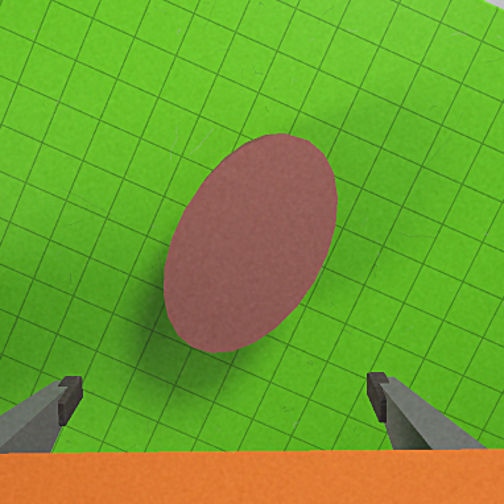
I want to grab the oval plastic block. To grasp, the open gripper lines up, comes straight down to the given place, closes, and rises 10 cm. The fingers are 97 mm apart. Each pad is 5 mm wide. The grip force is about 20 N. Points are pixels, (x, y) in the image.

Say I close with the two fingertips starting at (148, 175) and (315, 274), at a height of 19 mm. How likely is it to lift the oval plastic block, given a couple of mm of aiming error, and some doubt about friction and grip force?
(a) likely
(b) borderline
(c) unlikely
a
